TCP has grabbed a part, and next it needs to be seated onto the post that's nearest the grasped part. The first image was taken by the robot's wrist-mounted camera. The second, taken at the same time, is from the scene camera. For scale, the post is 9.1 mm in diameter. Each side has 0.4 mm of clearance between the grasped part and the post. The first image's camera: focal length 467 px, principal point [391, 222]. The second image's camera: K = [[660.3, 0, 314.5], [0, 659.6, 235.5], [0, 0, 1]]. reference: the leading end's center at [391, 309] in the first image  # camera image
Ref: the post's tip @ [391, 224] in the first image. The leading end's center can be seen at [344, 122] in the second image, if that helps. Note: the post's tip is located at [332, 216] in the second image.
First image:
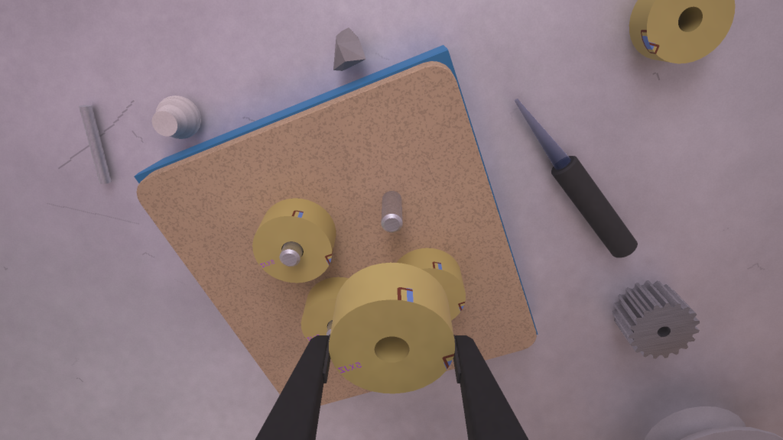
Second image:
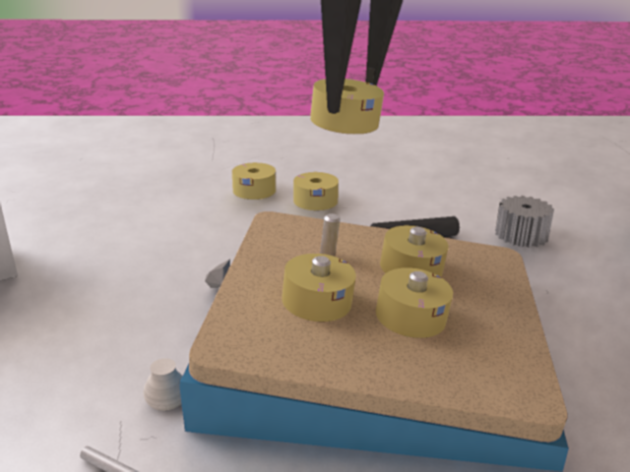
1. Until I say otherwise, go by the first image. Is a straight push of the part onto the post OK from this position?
Yes. It's lined up and straight, so guide it straight on.
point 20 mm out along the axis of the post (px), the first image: [391, 250]
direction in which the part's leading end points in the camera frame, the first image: [0.00, -0.48, 0.88]
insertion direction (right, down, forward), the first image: [0.00, -0.48, 0.87]
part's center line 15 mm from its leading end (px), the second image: [348, 94]
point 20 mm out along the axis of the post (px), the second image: [336, 184]
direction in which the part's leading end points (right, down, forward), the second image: [-0.10, 0.87, 0.48]
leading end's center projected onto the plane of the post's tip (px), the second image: [332, 216]
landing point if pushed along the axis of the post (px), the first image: [391, 224]
